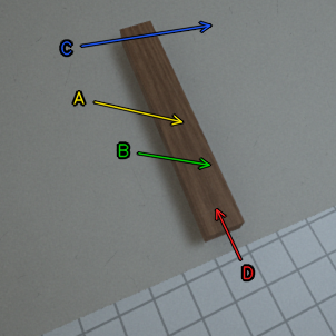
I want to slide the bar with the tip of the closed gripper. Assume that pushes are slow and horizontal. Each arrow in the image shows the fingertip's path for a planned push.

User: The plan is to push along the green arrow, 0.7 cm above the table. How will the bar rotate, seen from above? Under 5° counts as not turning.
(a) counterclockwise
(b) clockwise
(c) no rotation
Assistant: a
